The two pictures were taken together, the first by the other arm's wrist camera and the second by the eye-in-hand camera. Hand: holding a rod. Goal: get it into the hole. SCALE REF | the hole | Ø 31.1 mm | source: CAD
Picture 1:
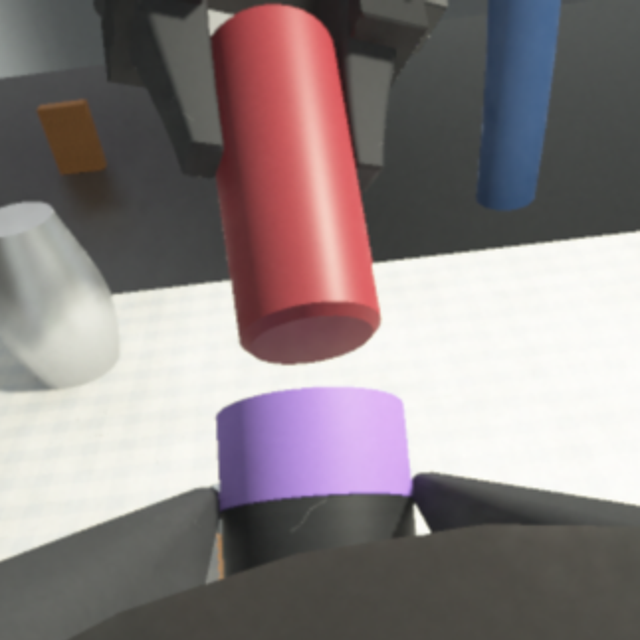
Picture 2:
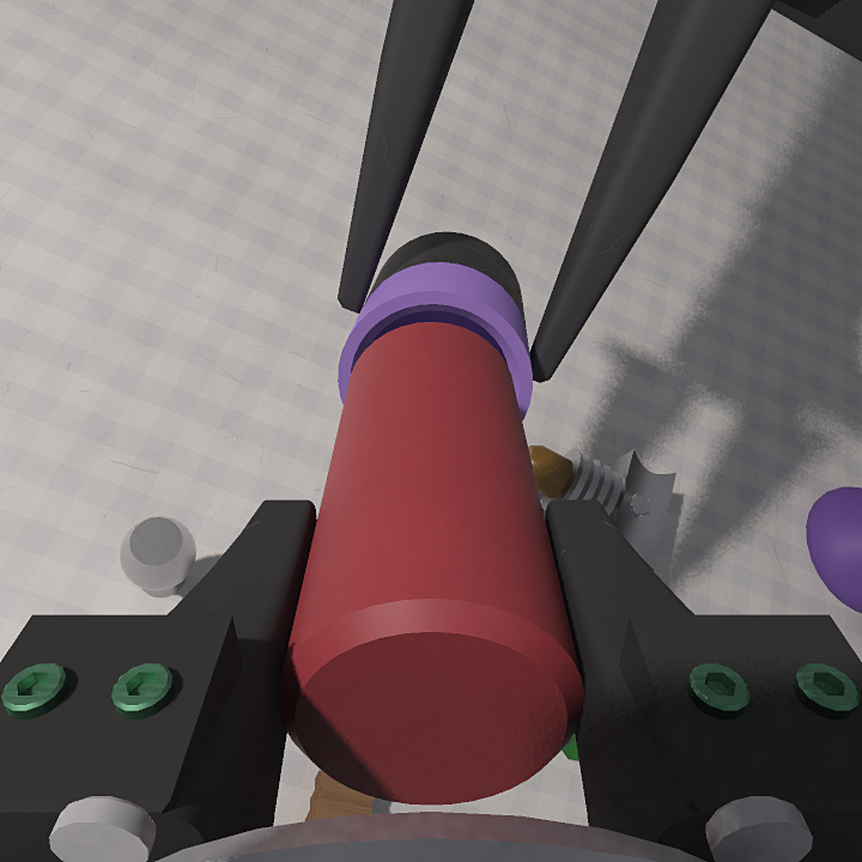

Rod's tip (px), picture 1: [312, 342]
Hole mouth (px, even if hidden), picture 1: [309, 414]
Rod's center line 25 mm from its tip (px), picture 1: [294, 234]
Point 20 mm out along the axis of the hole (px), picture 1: [303, 327]
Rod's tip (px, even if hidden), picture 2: [431, 395]
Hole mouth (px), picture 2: [434, 385]
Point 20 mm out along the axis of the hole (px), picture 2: [426, 433]
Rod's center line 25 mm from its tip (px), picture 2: [431, 472]
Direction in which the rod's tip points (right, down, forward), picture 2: [0.00, -0.51, 0.86]
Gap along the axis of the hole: 14.4 mm
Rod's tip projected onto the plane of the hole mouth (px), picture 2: [436, 363]
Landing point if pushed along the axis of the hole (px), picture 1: [317, 408]

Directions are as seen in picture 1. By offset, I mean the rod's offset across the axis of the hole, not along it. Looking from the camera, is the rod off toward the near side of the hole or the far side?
Near side

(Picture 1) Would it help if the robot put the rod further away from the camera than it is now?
Yes

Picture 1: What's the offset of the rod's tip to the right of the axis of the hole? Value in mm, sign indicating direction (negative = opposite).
1.6

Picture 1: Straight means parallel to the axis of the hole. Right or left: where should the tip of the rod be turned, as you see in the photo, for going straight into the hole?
left

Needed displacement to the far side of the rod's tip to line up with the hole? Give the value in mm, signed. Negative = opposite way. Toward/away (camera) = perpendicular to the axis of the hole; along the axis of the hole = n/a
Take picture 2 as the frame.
4.9
